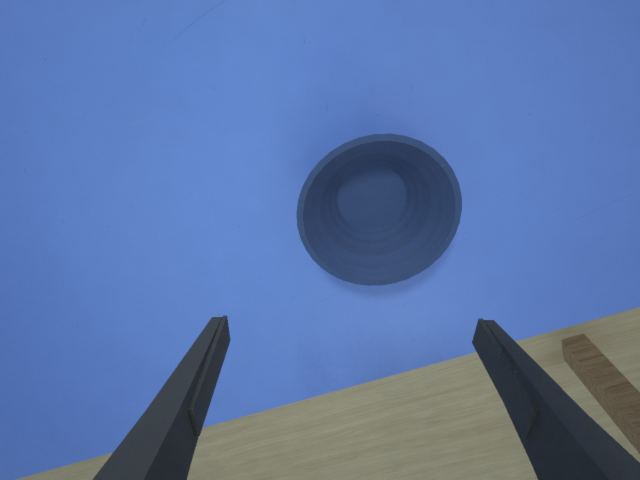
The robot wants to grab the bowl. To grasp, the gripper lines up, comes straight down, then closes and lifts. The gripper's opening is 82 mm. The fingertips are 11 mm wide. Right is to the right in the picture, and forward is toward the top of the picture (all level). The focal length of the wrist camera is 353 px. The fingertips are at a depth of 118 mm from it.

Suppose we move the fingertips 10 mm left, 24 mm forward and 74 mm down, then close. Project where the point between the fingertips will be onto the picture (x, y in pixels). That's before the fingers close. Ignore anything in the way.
(321, 188)

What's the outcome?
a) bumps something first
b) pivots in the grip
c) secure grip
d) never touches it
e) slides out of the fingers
d
